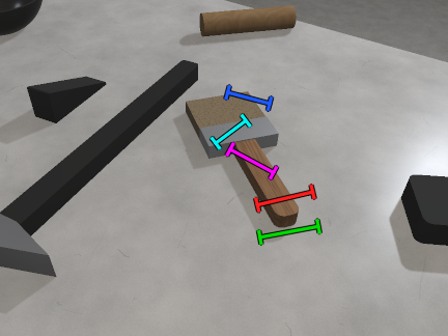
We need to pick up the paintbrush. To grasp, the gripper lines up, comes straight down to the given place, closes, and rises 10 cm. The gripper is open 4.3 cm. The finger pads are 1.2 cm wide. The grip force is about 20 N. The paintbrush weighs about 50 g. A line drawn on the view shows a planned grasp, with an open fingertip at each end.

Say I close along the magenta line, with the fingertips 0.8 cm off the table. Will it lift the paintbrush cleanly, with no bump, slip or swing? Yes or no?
No
